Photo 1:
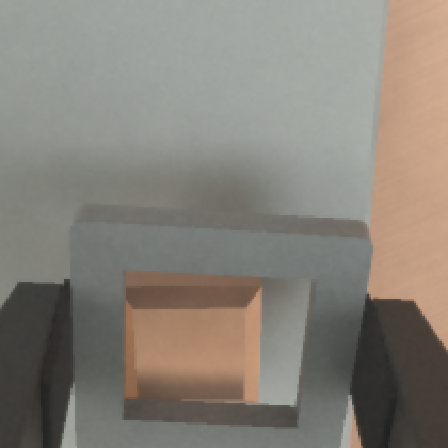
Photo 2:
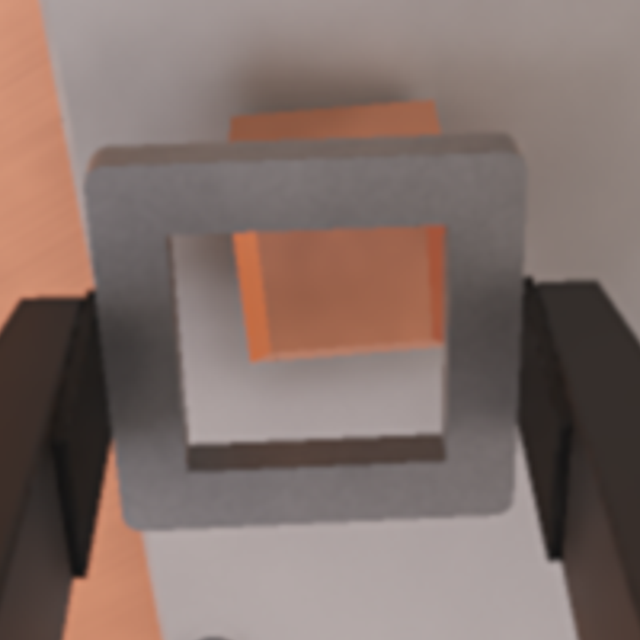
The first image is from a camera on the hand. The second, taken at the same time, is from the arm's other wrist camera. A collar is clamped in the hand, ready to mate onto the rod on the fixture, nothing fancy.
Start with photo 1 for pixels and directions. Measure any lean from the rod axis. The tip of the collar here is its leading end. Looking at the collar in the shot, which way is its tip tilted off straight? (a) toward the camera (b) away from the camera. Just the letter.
a
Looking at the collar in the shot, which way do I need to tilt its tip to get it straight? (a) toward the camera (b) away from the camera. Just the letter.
b
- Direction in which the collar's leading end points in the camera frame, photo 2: [-0.06, -0.49, 0.87]
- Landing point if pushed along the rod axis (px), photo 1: [215, 327]
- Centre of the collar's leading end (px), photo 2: [311, 328]
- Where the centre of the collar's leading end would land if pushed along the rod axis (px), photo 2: [311, 321]
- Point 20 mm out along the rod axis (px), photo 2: [354, 411]
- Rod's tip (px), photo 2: [345, 275]
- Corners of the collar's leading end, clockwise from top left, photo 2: [86, 145], [520, 130], [506, 485], [127, 502]
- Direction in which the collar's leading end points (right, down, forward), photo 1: [-0.02, -0.58, 0.82]
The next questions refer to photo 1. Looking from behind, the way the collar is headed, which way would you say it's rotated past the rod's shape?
Clockwise.
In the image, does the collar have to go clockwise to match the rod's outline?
No.
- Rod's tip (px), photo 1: [190, 355]
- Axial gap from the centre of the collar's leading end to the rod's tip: 1 mm
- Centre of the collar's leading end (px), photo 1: [215, 332]
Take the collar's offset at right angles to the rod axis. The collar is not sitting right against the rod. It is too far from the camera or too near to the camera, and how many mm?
Too near to the camera, by 4 mm.
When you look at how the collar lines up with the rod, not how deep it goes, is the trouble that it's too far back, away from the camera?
No
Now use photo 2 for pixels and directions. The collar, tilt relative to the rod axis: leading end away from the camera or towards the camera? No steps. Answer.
Away
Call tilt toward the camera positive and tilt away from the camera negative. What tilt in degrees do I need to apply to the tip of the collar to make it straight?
+2.2°
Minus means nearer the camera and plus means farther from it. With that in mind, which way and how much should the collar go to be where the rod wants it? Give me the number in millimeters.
-4 mm
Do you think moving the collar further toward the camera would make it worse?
No
